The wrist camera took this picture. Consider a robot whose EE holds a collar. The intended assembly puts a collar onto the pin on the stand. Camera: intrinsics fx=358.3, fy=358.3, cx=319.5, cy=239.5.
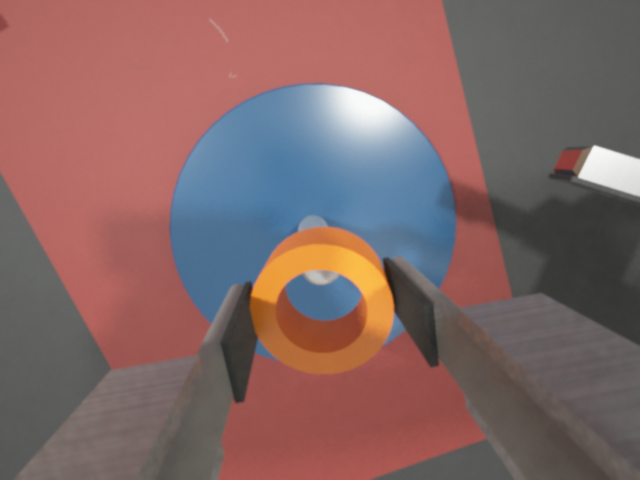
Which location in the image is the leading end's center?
(324, 285)

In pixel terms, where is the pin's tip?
(321, 265)

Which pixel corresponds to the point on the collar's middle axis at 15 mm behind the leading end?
(321, 307)

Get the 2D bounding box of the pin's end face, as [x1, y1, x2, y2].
[303, 246, 340, 282]

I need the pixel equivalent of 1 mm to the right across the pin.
3.0

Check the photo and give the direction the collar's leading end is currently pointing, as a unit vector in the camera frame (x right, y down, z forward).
[0.05, -0.28, 0.96]

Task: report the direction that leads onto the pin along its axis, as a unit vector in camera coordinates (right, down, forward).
[-0.07, -0.22, 0.97]

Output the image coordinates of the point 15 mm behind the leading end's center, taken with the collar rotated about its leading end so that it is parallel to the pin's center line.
(328, 304)

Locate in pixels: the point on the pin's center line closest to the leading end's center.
(323, 272)

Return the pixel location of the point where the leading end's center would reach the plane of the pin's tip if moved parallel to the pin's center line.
(322, 276)

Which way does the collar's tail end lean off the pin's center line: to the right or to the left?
left

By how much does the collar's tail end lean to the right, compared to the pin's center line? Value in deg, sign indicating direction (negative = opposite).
-7

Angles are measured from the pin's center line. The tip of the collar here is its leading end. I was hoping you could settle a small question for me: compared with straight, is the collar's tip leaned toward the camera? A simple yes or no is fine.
Yes

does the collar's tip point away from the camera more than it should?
no

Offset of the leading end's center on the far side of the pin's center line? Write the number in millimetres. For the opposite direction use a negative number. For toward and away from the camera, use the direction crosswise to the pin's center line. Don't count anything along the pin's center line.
4.1

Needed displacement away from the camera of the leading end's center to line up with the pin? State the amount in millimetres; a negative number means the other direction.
-4.1
